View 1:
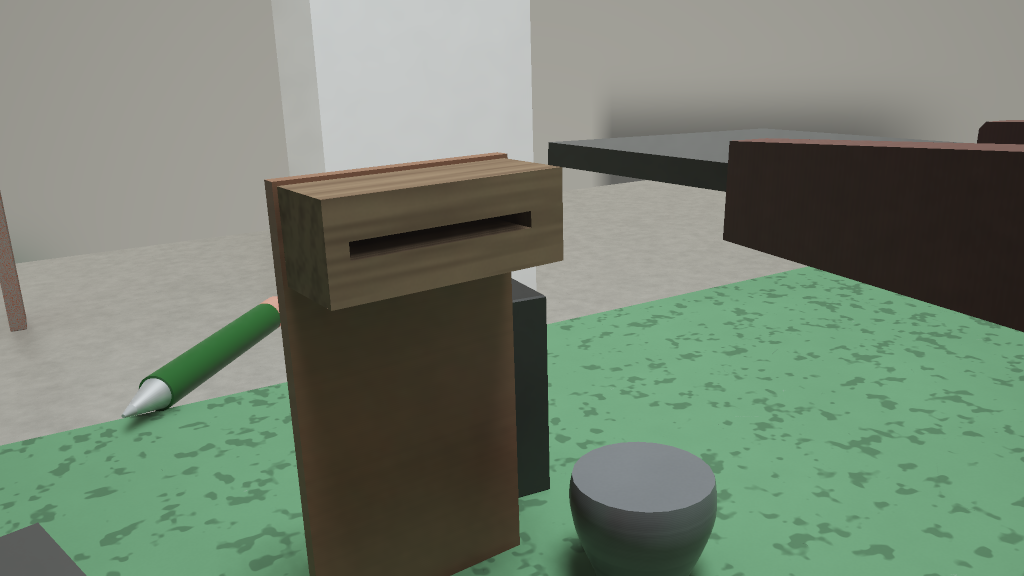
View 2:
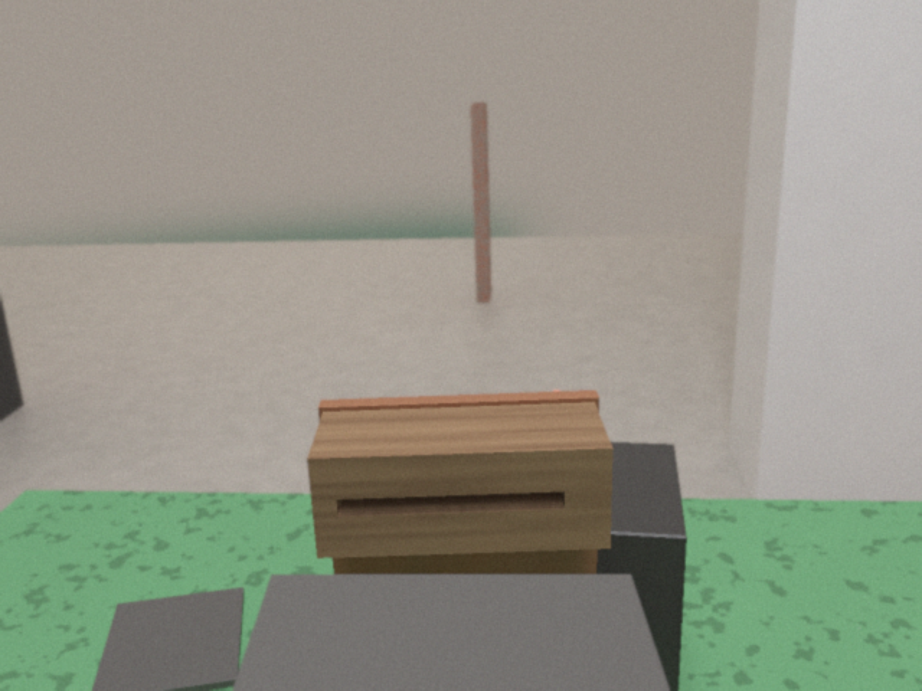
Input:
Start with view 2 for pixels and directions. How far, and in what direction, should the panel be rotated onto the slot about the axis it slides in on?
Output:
2 degrees counterclockwise
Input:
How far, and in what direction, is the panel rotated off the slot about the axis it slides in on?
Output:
2 degrees clockwise
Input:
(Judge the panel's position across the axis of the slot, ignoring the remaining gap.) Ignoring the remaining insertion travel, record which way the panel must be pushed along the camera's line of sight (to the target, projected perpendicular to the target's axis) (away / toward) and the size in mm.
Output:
Away, 25.1 mm
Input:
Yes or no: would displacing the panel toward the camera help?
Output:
No
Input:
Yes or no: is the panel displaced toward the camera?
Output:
Yes
